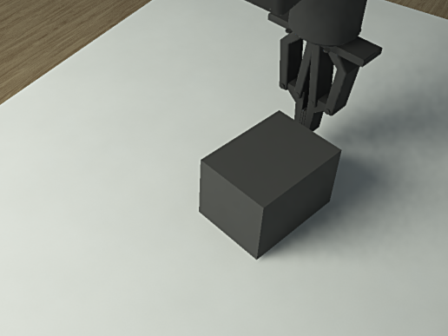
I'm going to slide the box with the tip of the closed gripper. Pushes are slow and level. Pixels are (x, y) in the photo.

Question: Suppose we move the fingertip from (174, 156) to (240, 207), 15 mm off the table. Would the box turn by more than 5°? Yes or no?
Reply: Yes
